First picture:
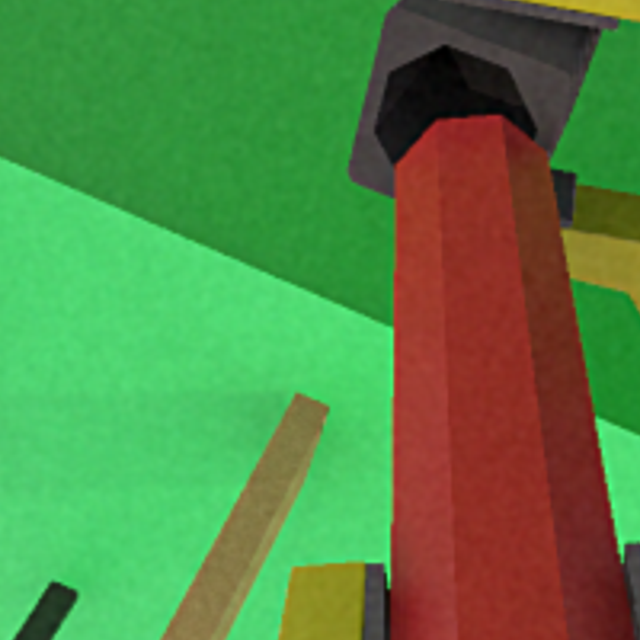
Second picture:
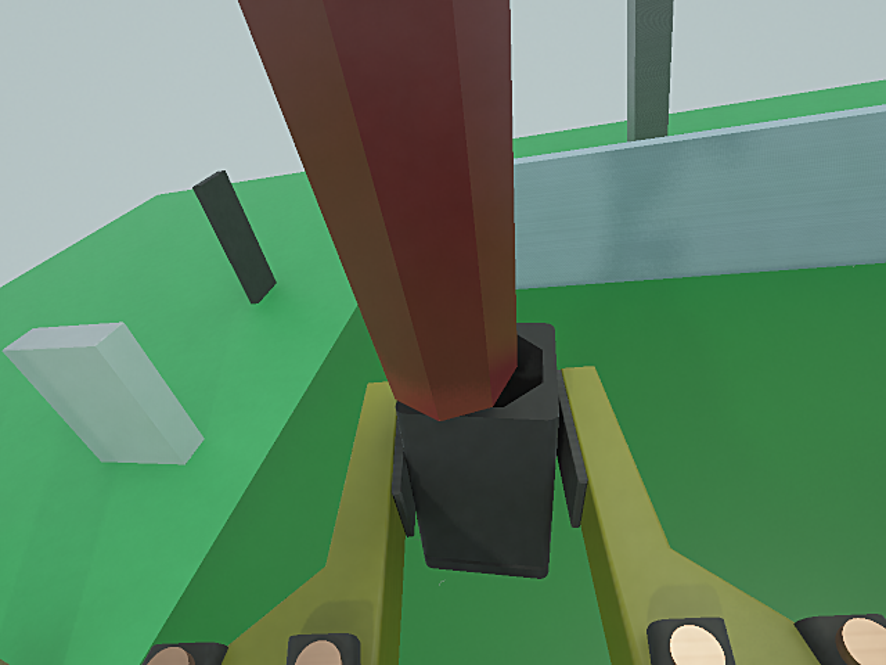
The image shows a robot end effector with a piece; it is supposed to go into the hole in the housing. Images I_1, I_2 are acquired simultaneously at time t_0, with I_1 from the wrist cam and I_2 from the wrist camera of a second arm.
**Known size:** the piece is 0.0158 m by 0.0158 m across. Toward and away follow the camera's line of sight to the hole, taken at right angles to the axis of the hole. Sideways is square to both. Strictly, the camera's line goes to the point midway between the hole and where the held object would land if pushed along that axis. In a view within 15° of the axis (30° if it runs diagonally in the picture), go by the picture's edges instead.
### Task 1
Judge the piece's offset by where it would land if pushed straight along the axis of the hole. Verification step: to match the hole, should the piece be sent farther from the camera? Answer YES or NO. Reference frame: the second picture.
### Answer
YES
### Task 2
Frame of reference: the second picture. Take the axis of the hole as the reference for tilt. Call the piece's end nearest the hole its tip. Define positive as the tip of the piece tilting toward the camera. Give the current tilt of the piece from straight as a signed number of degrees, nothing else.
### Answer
-16
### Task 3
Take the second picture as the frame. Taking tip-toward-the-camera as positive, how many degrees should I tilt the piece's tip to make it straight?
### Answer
16 degrees
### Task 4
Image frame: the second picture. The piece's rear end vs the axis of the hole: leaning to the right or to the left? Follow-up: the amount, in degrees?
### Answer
left, 3°
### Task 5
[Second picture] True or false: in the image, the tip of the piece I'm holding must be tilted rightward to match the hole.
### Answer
False
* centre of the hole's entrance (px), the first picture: [453, 130]
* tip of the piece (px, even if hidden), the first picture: [472, 182]
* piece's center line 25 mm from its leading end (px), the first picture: [484, 321]
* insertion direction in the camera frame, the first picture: [0.27, -0.61, 0.75]
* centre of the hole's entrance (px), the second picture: [481, 363]
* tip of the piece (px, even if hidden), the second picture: [451, 366]
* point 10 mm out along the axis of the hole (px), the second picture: [477, 302]
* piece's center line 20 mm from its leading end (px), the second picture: [428, 252]
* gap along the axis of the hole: 3 mm
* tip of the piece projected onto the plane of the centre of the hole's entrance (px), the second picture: [452, 381]
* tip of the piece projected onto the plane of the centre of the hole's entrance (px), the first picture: [478, 172]
